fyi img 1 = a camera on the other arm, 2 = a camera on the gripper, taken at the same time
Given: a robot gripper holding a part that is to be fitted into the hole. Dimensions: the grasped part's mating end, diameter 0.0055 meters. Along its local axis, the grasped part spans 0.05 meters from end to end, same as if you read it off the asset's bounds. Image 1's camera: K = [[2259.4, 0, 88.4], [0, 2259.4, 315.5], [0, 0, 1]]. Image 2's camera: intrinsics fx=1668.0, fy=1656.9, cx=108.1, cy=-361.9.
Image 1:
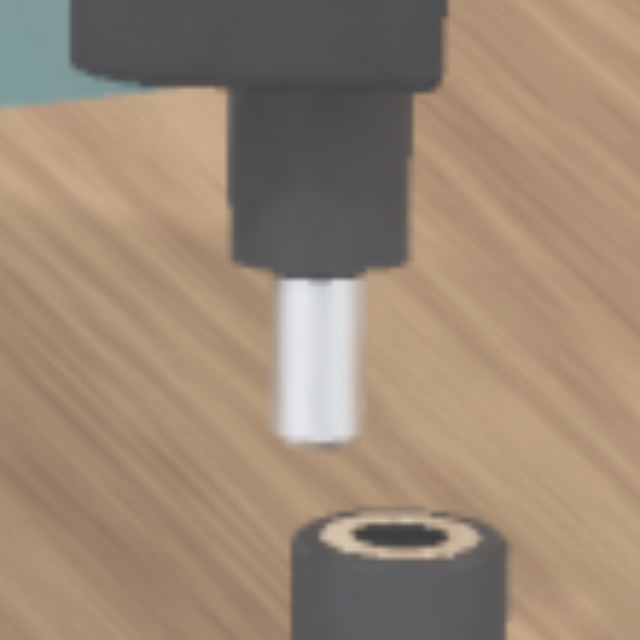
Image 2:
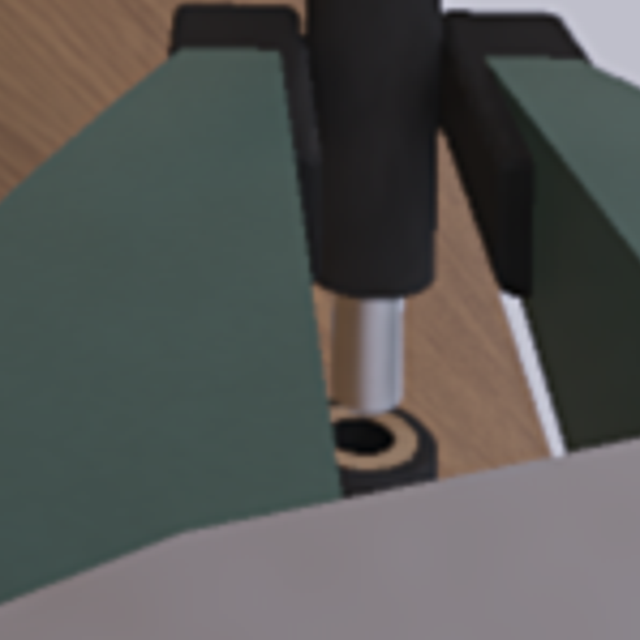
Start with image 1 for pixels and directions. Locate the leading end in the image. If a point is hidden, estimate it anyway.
(317, 443)

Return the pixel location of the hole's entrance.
(399, 535)

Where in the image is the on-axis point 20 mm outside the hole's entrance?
(404, 200)

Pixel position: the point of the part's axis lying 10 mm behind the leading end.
(318, 275)

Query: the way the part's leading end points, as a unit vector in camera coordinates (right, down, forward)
[0.01, 0.98, 0.19]

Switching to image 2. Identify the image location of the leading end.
(365, 403)

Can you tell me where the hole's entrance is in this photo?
(359, 436)

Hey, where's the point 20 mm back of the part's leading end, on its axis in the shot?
(370, 158)

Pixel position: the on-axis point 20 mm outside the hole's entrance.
(364, 202)

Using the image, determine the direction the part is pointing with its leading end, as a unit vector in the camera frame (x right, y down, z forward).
[-0.01, 1.00, 0.08]

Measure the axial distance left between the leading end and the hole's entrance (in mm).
5.6 mm

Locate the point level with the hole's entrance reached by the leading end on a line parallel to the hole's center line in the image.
(364, 471)

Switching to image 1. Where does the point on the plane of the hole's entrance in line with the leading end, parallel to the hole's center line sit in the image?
(317, 536)

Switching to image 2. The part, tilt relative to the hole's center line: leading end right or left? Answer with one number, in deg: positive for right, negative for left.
0

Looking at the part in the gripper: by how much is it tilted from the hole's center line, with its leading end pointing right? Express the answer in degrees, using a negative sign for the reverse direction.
0

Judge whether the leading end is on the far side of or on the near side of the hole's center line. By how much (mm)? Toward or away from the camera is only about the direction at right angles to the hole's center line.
Near side, 4.9 mm

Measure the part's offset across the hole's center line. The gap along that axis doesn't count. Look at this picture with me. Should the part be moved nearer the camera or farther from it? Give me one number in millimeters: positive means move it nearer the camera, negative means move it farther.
-4.9 mm

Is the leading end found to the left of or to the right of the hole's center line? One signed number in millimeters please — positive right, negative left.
0.4

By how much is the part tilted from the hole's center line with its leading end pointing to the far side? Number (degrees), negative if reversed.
0
